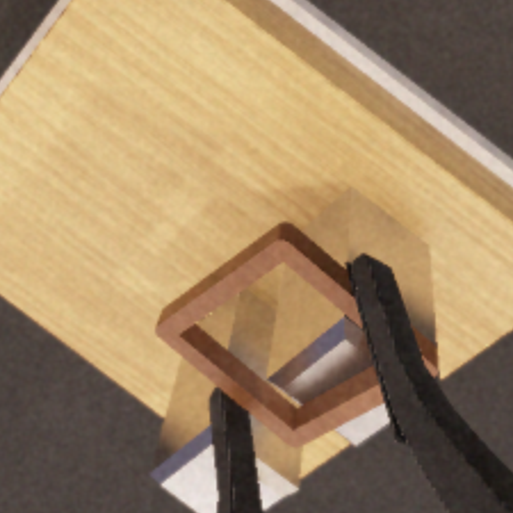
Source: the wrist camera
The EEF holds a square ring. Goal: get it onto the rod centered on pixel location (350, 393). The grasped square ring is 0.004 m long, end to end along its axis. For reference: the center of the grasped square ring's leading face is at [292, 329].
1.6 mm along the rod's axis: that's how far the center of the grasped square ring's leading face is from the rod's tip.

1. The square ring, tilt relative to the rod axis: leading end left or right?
right
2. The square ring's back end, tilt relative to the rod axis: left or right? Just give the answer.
left
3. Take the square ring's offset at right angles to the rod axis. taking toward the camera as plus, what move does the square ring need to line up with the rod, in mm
-12.6 mm
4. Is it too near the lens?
Yes
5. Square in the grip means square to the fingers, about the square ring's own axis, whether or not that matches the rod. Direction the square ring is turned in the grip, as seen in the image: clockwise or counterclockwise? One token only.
clockwise
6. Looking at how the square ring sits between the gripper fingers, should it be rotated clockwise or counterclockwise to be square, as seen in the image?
Counterclockwise
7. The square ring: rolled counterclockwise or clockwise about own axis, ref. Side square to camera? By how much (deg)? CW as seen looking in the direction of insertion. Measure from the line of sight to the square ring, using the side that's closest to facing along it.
35° clockwise
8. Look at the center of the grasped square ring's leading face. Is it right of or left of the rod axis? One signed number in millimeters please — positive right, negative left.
-9.7
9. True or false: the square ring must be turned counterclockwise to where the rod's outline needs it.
True
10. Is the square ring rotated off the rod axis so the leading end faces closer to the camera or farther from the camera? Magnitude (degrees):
4° closer
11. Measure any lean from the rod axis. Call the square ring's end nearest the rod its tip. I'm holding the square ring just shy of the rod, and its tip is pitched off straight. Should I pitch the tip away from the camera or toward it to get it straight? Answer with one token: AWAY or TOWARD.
AWAY
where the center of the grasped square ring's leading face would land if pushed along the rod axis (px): [293, 322]
